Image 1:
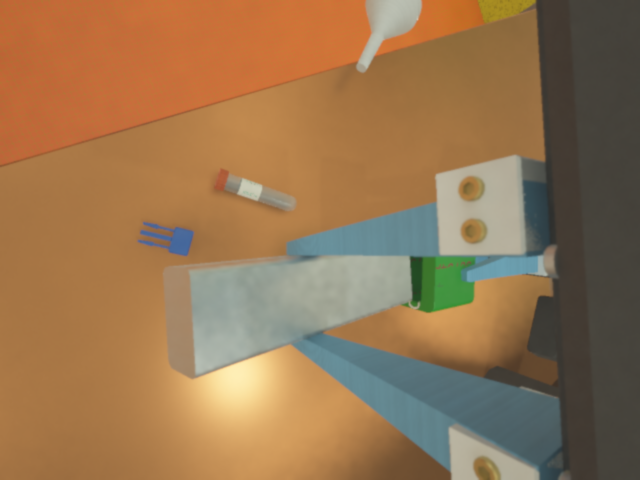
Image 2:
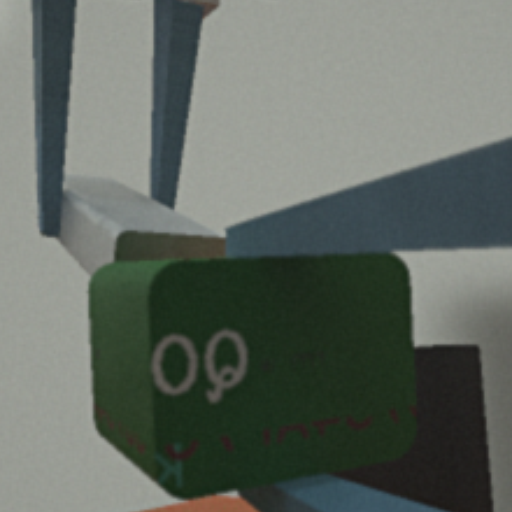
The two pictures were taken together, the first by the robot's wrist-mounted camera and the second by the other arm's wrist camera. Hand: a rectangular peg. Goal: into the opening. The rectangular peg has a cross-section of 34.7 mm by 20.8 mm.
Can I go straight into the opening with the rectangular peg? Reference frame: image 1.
No. Swing the rectangular peg's back end 3° toward the top of the picture and 13° further from the camera, pivoting on its tip. Twist it 6° clockwise, as seen from its back end. Shift the rectangular peg 3.1 mm toward the bottom of the picture and 21.0 mm further from the camera. Then guide it straight in.
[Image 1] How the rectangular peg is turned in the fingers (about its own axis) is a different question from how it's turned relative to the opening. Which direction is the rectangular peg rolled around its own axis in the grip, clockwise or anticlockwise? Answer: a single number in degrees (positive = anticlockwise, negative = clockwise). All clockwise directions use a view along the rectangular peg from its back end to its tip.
0
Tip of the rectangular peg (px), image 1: x=395, y=273
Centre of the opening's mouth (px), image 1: x=409, y=276
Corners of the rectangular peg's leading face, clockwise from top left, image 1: x=379, y=246, x=408, y=245, x=412, y=302, x=382, y=299
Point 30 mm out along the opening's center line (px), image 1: x=379, y=280
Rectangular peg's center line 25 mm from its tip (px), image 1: x=372, y=278
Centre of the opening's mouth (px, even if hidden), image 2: x=191, y=354
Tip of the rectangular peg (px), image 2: x=173, y=269
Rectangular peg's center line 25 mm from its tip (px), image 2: x=148, y=251
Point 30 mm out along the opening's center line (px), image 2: x=154, y=343
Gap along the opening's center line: 35.4 mm
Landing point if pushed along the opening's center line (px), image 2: x=219, y=270
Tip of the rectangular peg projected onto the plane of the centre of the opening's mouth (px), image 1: x=431, y=268
